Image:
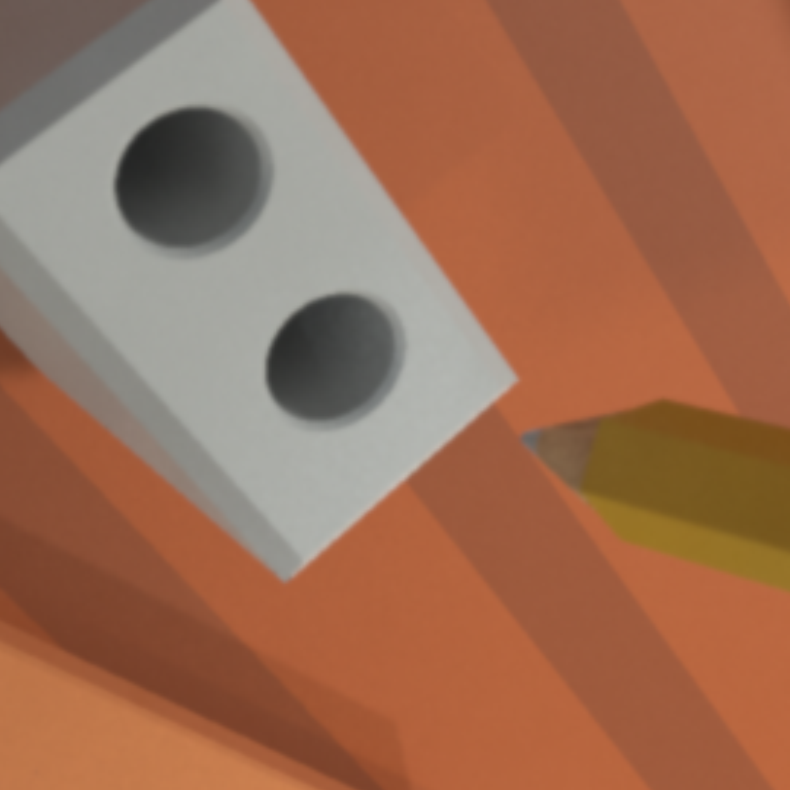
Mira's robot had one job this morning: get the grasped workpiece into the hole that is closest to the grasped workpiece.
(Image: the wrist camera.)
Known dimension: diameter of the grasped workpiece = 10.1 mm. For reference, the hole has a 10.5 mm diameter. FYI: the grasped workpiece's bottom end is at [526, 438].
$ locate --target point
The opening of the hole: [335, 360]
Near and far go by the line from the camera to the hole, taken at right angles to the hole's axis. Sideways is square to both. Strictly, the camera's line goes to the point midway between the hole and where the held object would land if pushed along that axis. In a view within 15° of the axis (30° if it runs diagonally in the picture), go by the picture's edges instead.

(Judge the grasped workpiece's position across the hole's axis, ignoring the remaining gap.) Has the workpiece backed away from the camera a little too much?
Yes
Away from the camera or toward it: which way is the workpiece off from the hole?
away
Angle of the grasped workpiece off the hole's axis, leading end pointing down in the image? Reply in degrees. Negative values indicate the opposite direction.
+11
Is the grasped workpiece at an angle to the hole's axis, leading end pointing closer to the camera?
no
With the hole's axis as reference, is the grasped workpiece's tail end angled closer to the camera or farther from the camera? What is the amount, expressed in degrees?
10 degrees closer
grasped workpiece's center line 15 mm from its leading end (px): [647, 470]
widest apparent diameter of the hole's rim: 142 px
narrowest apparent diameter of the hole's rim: 115 px
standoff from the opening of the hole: 19.3 mm
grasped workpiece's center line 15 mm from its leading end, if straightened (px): [646, 523]
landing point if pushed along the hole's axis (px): [388, 340]
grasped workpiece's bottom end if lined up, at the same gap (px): [471, 461]
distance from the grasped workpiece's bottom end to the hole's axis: 4.5 mm
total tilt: 15 degrees
